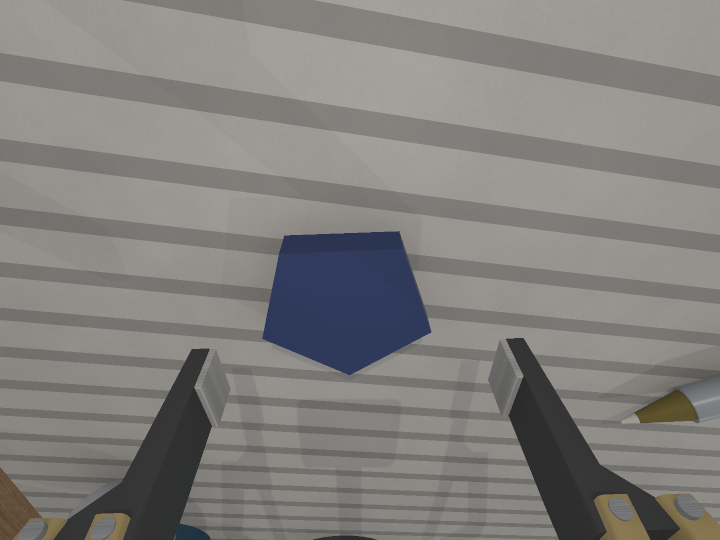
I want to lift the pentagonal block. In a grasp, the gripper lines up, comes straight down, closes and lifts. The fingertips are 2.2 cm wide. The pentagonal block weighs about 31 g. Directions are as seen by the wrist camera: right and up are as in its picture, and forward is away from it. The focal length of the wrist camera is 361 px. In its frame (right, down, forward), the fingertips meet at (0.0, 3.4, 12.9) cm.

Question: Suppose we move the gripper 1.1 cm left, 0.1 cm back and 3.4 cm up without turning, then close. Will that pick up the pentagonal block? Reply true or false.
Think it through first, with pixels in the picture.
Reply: Open fingertips: (192, 274) and (462, 265)
Their height above the table: 0.8 cm
Way in: clear.
The fingers overlap it by 0.4 cm from their tips.
Width at the pads: 5.3 cm
Once gripped, the pads press on it about 20° from head-on.
Weight: about 31 g
Center of mass: (345, 304), 1.9 cm horizontally from the middle of where it's gripped
The pads can hold that.
Answer: true

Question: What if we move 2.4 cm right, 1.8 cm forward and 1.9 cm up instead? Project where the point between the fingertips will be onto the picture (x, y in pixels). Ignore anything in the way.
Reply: (418, 306)

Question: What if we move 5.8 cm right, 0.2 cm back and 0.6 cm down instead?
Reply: (522, 383)
